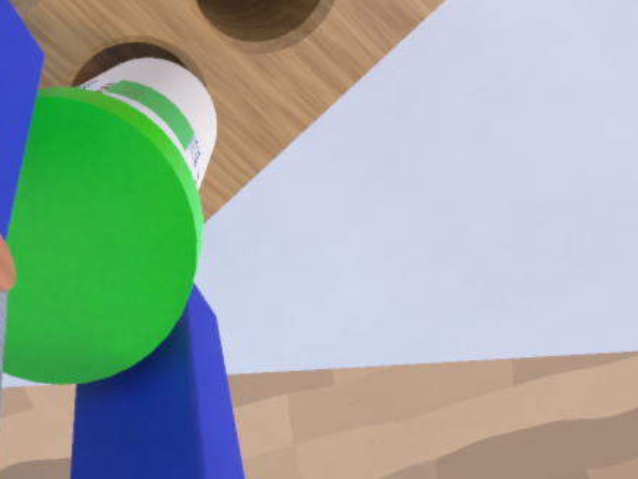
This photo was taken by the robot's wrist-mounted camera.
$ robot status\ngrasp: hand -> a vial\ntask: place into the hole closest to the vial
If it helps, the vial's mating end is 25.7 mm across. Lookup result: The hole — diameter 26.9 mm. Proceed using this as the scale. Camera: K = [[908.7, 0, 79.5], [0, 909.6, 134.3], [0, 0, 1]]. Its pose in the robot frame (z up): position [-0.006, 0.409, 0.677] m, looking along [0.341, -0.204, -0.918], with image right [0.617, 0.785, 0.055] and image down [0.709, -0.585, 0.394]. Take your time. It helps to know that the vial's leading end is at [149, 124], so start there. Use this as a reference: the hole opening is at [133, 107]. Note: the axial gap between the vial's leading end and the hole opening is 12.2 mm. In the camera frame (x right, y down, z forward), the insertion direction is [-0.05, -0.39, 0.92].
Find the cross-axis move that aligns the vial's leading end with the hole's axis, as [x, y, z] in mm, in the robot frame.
[0.0, -2.1, 0.0]
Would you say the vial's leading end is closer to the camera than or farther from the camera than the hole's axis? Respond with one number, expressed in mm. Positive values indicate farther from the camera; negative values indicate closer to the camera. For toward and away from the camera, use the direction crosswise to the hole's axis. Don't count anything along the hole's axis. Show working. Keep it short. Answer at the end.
Leading end at [149, 124], hole at [133, 107]
Gap along the axis ≈ 12.2 mm
Pushed straight in, it lands at [141, 101]
Its miss has a component of 3.4 px closer to the camera
Scale that way ≈ 4.54 px/mm
Offset = 3.4 / 4.54 = 0.7 mm
Answer: -0.7
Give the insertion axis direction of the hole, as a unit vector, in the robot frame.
[0.00, 0.00, -1.00]
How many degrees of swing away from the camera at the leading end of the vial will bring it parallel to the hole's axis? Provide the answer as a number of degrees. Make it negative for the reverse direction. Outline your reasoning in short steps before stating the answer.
Leading end at [149, 124]
50 mm back along its center line: [103, 179]
If it were straight, that would be at [193, 261]
The difference has a component of 94.0 px closer to the camera
At about 6.29 px/mm, that's 94.0 / 6.29 = 14.9 mm
Its rear end leans asin(14.9 / 50) = 17° that way, so its leading end points farther from the camera
Answer: -17
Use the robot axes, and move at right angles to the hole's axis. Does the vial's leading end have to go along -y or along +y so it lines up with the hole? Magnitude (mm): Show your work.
Move right ≈ -1.9 mm, along [0.35, 0.94, 0.00]
Move farther from the camera ≈ 0.7 mm, along [0.94, -0.35, 0.00]
y: -1.9 × 0.94 + 0.7 × -0.35 = -2.0 mm
Answer: -y, 2.0 mm
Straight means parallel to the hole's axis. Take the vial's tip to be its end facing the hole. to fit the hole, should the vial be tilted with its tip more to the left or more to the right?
left
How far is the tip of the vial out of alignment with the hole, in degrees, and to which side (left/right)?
10 degrees, right
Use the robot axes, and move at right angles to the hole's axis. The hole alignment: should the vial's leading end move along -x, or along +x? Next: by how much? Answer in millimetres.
0.0 mm
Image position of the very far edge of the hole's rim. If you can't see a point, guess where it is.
[151, 164]
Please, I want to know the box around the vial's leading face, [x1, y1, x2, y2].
[90, 64, 209, 183]
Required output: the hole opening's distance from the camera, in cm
18.6 cm
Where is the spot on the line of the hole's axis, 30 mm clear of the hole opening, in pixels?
[152, 171]
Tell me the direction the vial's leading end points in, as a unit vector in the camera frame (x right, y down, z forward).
[0.20, -0.16, 0.97]
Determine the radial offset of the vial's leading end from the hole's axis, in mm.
2.1 mm
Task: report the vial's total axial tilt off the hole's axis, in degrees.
20 degrees
